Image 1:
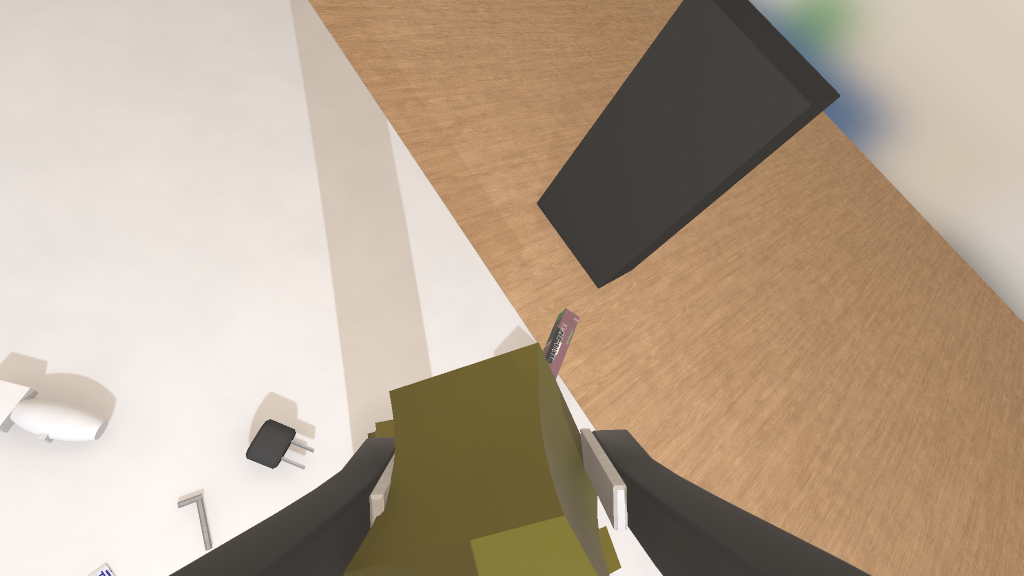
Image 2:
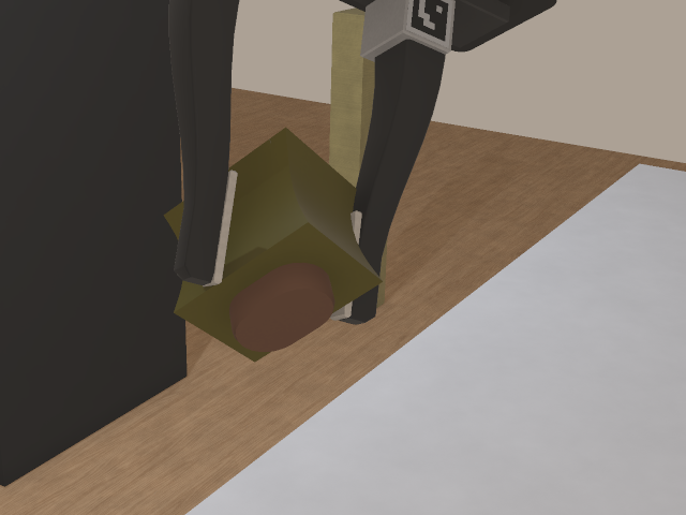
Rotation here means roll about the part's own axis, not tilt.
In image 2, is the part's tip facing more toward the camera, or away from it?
Toward

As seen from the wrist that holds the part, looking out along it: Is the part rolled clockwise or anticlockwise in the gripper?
Anticlockwise

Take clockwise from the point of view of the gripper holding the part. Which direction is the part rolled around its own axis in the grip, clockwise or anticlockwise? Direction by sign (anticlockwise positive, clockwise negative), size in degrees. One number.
21

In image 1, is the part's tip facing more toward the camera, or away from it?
Away
